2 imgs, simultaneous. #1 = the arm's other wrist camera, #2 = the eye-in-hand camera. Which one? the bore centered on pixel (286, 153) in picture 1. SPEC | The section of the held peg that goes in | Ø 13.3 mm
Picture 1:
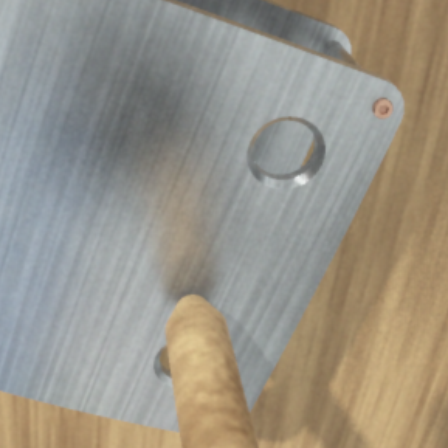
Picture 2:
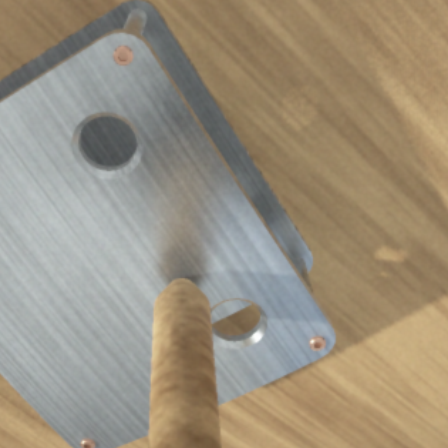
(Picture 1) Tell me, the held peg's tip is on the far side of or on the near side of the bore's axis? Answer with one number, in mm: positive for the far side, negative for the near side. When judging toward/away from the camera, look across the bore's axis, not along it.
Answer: 30
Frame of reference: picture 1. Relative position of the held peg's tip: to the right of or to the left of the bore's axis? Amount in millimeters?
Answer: left, 28 mm
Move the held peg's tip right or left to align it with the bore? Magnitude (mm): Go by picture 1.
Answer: right, 28 mm
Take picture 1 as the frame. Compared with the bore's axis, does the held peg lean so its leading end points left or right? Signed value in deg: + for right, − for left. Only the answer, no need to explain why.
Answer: -1
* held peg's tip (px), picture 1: (191, 307)
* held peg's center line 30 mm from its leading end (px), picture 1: (210, 400)
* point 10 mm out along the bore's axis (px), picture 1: (296, 175)
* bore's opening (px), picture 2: (106, 146)
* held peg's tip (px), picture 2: (181, 290)
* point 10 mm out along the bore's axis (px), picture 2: (101, 163)
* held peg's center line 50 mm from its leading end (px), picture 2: (184, 432)
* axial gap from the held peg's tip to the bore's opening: 1 mm
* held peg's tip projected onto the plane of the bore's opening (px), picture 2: (181, 287)
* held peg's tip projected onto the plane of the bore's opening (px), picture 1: (191, 303)
